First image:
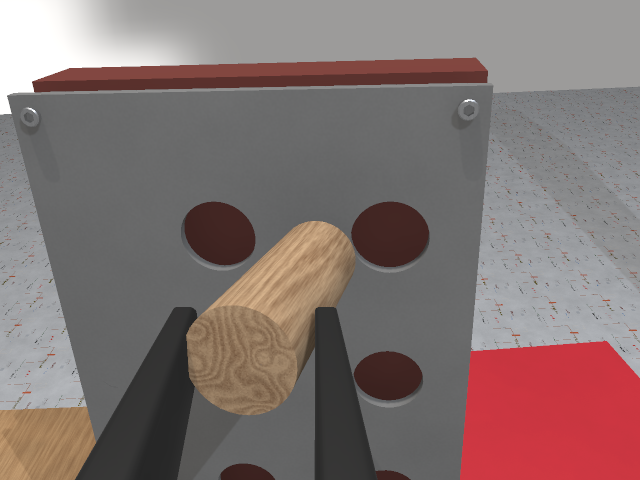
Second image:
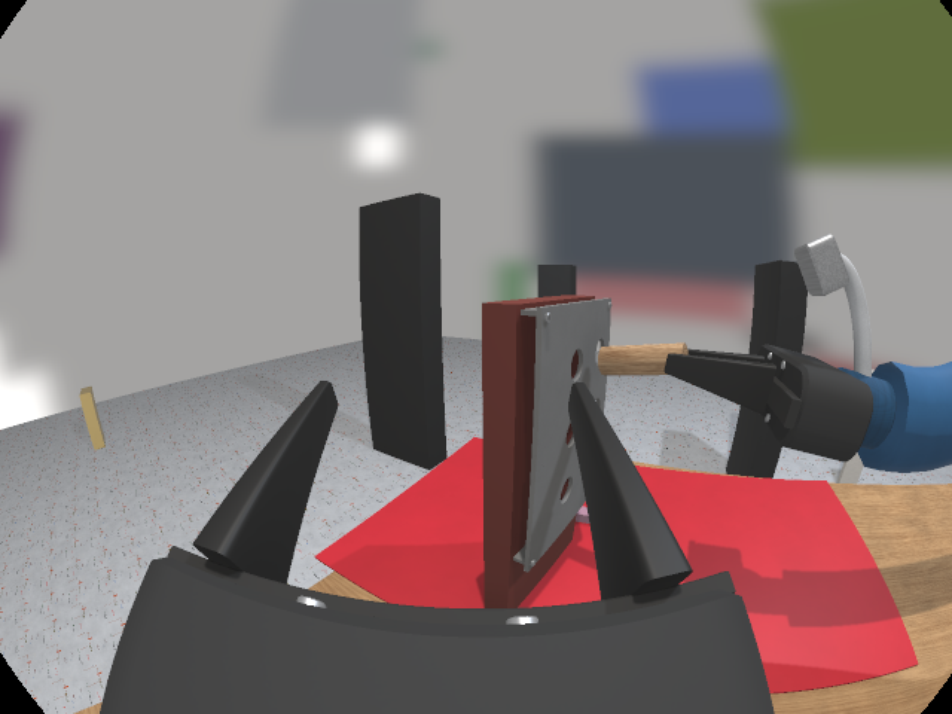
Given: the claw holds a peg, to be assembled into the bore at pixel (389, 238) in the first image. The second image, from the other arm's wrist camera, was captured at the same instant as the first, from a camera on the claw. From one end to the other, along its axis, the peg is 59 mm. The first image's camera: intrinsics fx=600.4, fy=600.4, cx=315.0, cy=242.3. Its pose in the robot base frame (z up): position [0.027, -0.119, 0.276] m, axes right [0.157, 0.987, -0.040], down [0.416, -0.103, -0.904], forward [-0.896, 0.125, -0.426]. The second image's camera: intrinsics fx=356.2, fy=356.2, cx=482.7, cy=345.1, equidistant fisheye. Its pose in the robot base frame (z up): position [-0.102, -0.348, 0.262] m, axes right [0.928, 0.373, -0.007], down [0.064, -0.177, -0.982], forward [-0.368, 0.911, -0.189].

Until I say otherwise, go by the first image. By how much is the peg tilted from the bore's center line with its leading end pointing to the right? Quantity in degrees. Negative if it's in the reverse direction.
8
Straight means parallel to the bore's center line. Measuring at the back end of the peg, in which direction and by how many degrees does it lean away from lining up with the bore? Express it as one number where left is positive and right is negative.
+8°
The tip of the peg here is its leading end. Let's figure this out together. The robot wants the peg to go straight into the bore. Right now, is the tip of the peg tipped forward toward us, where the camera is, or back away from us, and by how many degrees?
Back away from us, 9 degrees.
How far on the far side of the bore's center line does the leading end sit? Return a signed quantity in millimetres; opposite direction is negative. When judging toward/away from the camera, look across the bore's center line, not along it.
3.6
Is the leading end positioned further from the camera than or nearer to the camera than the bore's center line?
further
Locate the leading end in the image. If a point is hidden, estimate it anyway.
[317, 258]
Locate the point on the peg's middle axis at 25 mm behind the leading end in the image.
[292, 291]
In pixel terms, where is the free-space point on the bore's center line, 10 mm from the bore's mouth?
[390, 254]
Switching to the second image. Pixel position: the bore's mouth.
[600, 352]
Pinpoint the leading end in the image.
[604, 360]
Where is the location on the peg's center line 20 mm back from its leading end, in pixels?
[630, 360]
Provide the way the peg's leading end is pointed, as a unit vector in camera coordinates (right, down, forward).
[-0.71, 0.04, 0.70]
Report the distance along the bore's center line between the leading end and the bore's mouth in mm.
9.2 mm
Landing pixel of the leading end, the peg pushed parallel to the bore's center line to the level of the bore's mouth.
[591, 359]
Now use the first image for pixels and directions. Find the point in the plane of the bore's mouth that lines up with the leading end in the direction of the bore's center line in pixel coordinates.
[320, 243]
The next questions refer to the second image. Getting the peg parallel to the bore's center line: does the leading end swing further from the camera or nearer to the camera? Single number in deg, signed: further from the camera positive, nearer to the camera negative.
-9
